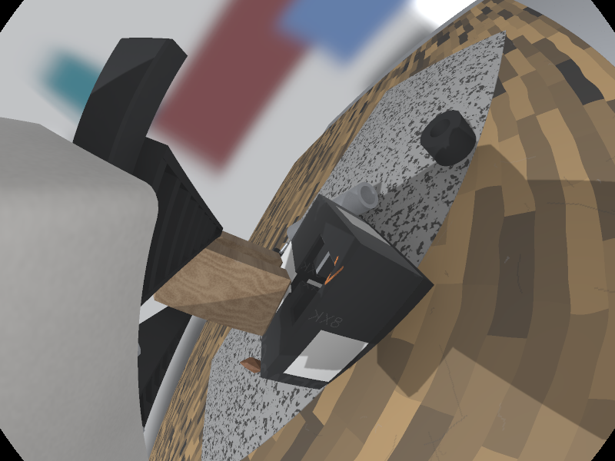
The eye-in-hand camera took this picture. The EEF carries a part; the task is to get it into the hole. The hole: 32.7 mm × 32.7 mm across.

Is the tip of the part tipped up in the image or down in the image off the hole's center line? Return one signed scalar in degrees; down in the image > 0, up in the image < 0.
-4
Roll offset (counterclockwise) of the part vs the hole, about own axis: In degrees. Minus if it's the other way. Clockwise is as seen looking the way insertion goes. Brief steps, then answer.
Across its tip, its midline runs from [262, 315] to [285, 267]
Matched to the hole, that would run from [261, 312] to [285, 269]
So it's rolled about 9° counterclockwise
=> 9
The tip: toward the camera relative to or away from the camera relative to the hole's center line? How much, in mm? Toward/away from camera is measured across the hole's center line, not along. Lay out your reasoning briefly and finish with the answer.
Tip at [273, 292], hole at [307, 276]
Gap along the axis ≈ 9.0 mm
Pushed straight in, it lands at [288, 298]
Its miss has a component of 8.7 px away from the camera
Scale that way ≈ 0.69 px/mm
Offset = 8.7 / 0.69 = 12.6 mm
=> 12.6 mm away
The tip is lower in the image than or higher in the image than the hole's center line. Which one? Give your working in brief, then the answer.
Tip at [273, 292], hole at [307, 276]
Gap along the axis ≈ 9.0 mm
Pushed straight in, it lands at [288, 298]
Its miss has a component of 27.5 px down in the image
Scale that way ≈ 2.01 px/mm
Offset = 27.5 / 2.01 = 13.7 mm
=> lower
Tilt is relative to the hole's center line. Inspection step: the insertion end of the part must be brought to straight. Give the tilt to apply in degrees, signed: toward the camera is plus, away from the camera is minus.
4°
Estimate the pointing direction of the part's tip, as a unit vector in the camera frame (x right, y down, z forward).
[0.86, 0.38, 0.35]
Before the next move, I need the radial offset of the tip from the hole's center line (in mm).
18.6
